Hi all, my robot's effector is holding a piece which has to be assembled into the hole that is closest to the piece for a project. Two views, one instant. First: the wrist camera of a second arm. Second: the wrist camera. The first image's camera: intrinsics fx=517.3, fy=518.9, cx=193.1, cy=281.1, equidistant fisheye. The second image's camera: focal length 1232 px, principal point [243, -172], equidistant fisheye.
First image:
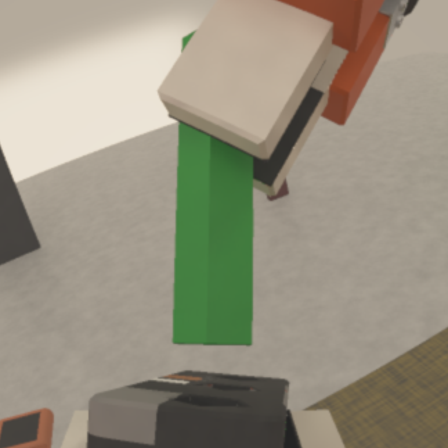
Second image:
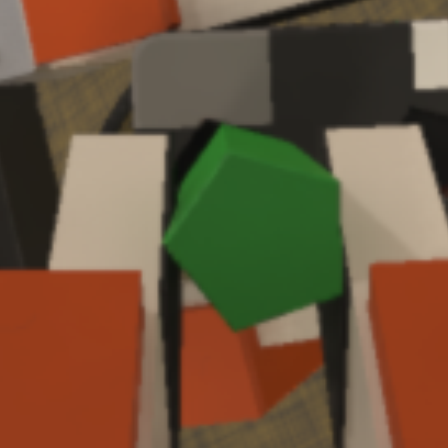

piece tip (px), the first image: [213, 345]
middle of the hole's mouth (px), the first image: [208, 400]
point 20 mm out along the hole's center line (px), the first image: [216, 299]
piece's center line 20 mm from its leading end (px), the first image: [215, 246]
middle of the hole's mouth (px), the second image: [225, 171]
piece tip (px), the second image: [243, 179]
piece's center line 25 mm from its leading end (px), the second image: [248, 195]
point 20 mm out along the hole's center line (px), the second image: [226, 191]
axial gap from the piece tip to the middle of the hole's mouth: 11.0 mm
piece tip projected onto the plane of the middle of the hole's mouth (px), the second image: [242, 169]
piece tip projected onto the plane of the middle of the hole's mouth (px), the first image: [209, 399]
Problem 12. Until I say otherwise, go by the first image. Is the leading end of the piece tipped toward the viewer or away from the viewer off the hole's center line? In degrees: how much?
1° toward
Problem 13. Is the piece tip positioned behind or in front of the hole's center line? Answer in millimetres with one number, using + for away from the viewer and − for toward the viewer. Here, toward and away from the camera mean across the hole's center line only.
2.5
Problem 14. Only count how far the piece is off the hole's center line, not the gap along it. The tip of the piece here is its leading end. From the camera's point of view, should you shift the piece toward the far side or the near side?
The near side
